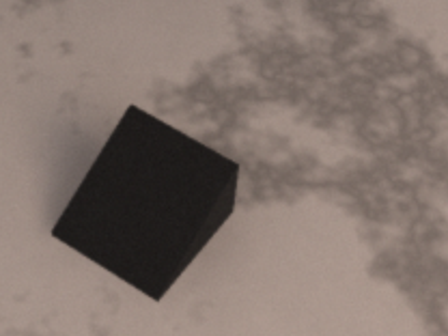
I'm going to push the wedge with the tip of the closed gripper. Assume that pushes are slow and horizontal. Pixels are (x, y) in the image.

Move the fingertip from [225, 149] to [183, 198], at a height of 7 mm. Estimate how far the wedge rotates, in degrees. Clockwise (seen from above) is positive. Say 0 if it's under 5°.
16
